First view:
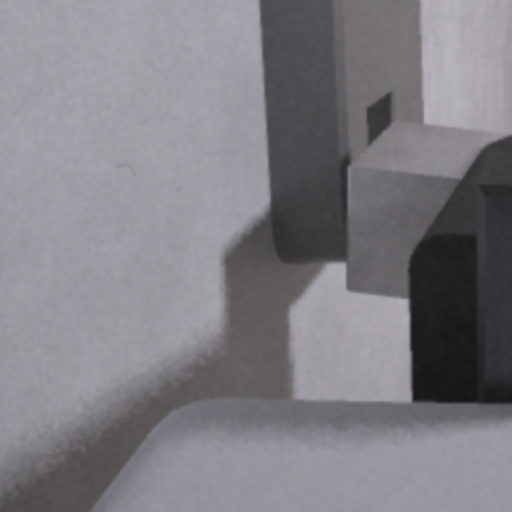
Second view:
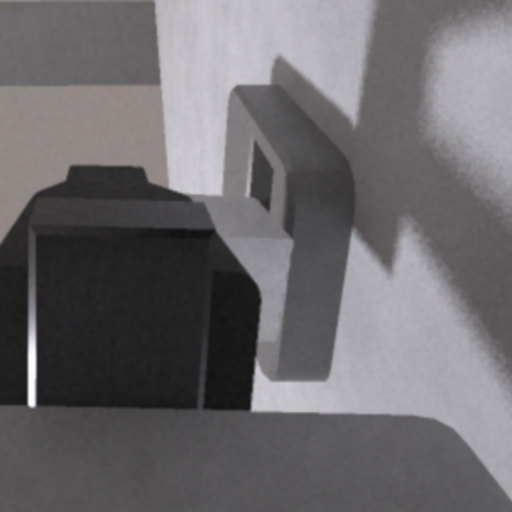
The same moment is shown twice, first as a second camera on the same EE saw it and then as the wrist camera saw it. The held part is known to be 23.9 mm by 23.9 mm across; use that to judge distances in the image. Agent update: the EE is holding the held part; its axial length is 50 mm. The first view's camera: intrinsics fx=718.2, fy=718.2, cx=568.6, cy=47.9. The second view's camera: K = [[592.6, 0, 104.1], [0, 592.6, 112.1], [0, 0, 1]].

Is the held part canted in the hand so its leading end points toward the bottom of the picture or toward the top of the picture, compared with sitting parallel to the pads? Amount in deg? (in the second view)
down, 4 degrees

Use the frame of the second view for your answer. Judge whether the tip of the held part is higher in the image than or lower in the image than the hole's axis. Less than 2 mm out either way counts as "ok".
lower

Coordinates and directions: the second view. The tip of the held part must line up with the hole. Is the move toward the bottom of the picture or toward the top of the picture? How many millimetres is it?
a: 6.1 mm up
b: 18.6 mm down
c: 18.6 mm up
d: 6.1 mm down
c

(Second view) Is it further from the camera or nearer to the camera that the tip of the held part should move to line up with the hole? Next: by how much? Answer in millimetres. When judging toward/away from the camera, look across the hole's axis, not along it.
further, 31.7 mm

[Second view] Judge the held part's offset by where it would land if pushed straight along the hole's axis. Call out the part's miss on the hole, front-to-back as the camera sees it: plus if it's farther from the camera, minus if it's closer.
-31.7 mm

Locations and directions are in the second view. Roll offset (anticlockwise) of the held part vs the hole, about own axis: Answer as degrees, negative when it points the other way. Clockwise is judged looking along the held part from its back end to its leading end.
7

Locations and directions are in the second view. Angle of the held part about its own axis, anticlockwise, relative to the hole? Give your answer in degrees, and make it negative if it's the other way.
7

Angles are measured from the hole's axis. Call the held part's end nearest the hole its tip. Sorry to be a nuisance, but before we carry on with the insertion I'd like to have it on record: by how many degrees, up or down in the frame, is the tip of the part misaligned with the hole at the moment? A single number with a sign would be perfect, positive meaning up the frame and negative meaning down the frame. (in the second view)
-3°

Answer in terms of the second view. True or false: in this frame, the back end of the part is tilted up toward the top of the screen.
True

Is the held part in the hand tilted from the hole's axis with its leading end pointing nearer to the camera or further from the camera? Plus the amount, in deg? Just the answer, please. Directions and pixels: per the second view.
further, 7 degrees

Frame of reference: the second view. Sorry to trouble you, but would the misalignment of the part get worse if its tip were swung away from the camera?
Yes
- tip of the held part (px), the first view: (370, 200)
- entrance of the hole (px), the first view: (383, 151)
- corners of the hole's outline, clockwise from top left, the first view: (367, 110), (393, 91), (397, 185), (371, 218)
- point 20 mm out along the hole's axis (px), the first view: (467, 150)
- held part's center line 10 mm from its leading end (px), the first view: (422, 206)
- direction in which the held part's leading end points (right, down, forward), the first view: [-0.99, -0.11, 0.06]
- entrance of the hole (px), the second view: (257, 191)
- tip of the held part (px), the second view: (266, 264)
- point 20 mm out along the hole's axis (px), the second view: (188, 191)
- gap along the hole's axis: 6.7 mm
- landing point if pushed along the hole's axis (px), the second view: (295, 264)
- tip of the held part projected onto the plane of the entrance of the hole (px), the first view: (335, 200)

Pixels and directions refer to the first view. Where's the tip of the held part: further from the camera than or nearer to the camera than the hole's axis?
nearer

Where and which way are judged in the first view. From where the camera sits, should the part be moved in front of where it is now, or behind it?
behind
